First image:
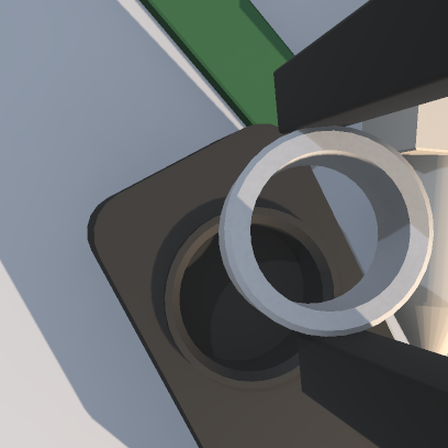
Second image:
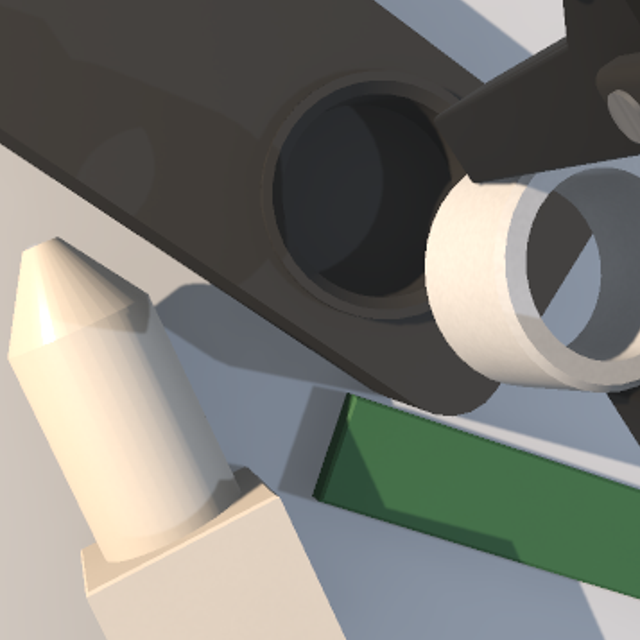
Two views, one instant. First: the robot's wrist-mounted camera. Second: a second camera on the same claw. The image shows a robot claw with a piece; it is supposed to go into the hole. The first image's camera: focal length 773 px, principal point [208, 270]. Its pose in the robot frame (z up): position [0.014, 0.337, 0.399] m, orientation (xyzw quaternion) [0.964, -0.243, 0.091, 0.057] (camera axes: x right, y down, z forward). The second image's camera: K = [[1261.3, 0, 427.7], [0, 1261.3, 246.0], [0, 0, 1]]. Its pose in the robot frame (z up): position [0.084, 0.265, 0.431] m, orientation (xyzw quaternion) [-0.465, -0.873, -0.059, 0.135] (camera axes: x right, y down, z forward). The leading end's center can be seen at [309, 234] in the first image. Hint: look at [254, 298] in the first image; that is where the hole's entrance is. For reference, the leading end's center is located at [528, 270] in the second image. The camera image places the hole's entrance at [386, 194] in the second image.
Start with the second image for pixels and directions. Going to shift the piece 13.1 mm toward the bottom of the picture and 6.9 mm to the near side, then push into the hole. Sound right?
Not yet. That move goes the wrong way. Swing the piece's tail end 10 degrees to the near side, pivoting on its leading end. Move the piece 13.1 mm toward the top of the picture and 6.9 mm to the near side. Then slide it straight in.
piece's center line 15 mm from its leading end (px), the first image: [326, 231]
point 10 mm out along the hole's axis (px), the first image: [267, 303]
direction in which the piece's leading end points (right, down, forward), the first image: [-0.03, -0.02, 1.00]
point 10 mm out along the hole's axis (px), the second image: [403, 190]
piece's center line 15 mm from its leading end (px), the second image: [593, 265]
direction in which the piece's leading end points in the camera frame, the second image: [-0.45, 0.06, 0.89]
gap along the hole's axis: 40.2 mm
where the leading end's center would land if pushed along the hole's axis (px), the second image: [436, 271]
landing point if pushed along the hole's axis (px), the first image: [248, 230]
